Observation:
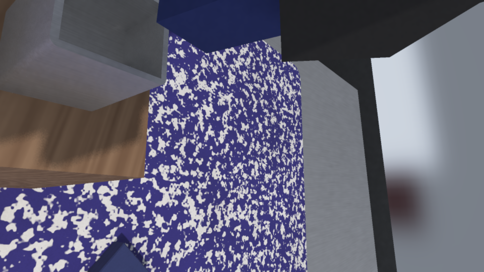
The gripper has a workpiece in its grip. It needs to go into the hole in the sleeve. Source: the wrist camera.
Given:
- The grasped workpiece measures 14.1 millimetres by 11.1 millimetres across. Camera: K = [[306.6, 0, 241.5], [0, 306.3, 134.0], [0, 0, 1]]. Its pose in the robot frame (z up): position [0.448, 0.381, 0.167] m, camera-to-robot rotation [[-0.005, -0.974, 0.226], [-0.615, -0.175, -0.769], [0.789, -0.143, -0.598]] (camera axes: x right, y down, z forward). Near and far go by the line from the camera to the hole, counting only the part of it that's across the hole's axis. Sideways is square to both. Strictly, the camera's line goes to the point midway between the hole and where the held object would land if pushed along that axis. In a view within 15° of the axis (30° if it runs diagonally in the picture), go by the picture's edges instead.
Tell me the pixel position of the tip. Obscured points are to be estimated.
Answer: [184, 14]

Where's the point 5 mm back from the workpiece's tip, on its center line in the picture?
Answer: [203, 7]

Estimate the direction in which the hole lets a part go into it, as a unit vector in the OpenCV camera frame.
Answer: [-0.79, 0.14, 0.60]

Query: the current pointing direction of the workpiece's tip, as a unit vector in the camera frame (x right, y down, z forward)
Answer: [-0.84, 0.04, 0.55]

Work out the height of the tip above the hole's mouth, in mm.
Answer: 7.6 mm

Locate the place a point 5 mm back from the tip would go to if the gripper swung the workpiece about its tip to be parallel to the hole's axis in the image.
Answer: [202, 4]

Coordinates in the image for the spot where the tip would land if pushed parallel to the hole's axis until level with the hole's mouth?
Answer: [161, 27]

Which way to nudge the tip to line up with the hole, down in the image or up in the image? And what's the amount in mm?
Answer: up, 5.0 mm

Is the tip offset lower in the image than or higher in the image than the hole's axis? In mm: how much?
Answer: lower, 5.0 mm

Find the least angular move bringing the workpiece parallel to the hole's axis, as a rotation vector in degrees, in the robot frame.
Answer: [-5, 5, 0]

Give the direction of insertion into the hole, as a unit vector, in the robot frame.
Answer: [0.00, 0.00, -1.00]

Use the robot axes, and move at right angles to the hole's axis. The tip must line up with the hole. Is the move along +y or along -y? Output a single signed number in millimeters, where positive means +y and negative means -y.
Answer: 9.3

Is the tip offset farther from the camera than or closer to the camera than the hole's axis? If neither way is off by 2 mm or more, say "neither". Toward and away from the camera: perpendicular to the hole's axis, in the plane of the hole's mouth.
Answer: farther

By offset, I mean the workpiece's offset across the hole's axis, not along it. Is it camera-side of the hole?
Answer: No.

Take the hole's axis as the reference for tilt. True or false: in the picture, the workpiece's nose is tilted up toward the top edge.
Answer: True

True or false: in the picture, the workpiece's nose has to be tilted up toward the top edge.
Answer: False
